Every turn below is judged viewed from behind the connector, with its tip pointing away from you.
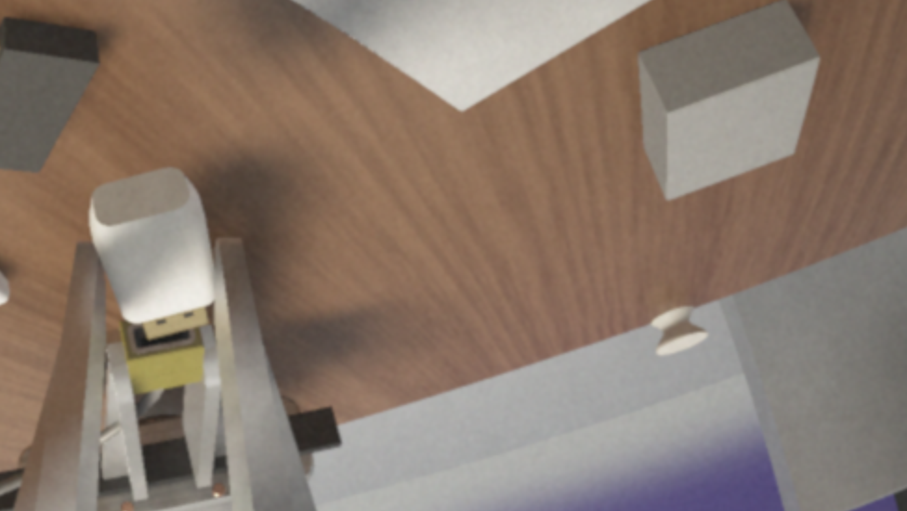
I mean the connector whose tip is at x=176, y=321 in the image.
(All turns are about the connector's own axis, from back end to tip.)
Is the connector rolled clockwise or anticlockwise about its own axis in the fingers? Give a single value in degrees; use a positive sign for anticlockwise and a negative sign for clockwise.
11
